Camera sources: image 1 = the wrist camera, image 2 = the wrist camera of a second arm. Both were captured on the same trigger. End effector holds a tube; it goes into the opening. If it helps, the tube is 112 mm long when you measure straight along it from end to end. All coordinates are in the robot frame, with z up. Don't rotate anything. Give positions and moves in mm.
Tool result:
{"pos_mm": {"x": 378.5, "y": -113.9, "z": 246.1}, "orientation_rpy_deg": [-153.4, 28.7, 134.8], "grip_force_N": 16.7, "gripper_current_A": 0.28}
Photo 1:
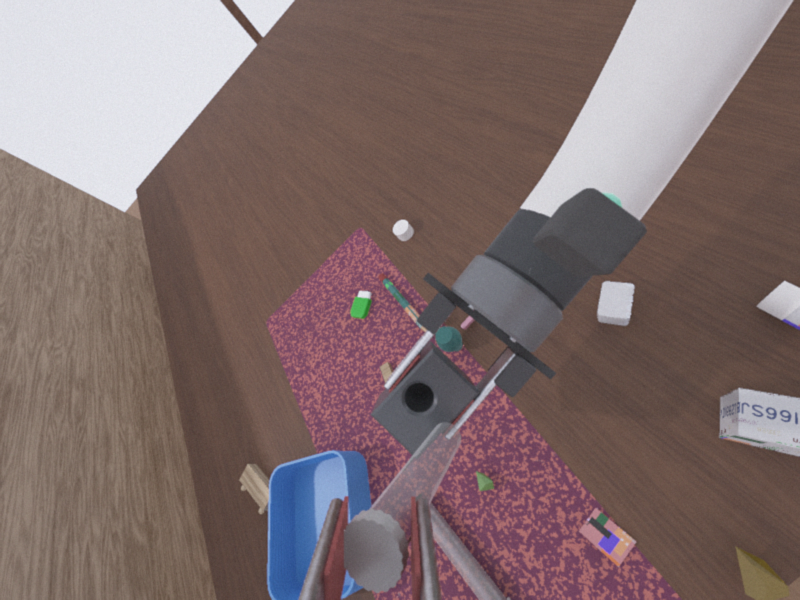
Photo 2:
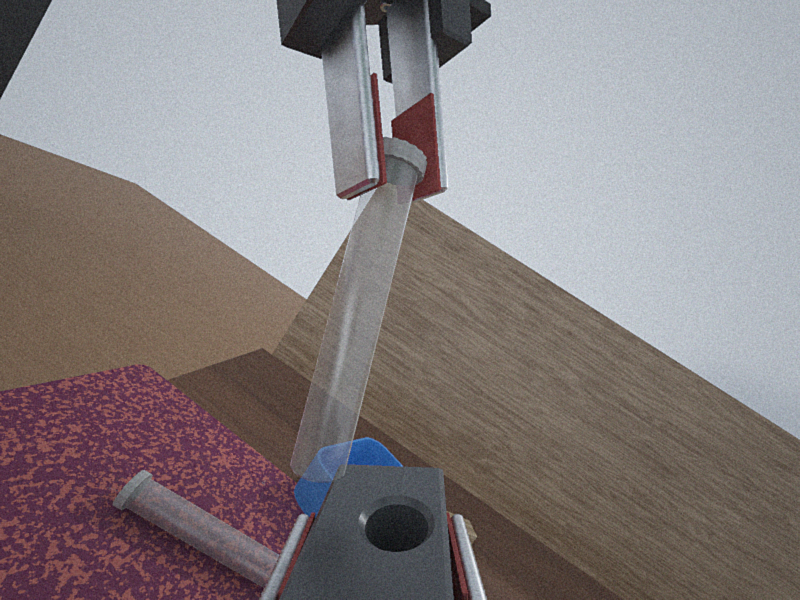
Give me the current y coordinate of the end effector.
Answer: -113.9
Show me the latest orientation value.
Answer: [-153.4, 28.7, 134.8]
